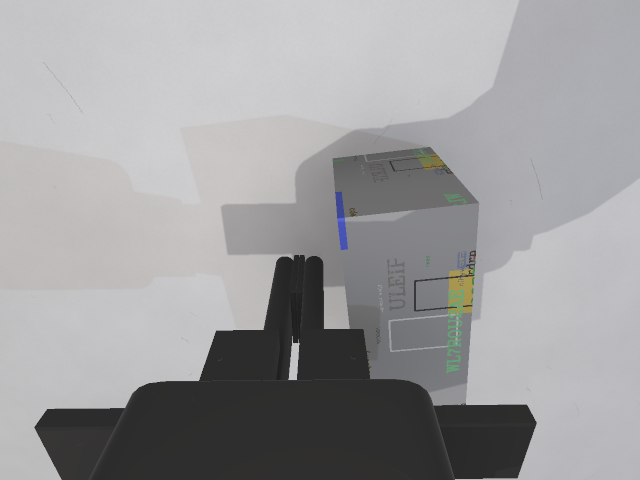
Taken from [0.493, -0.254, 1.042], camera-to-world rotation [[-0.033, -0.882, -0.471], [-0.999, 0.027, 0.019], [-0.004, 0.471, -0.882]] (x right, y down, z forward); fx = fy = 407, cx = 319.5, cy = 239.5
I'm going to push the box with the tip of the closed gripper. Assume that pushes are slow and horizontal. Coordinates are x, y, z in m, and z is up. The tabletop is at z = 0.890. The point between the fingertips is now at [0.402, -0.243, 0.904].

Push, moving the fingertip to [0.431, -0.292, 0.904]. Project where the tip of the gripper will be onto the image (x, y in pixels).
[428, 210]

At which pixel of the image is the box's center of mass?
[396, 290]

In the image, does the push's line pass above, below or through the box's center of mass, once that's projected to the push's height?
Above it

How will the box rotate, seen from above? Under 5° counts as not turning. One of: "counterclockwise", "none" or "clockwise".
clockwise
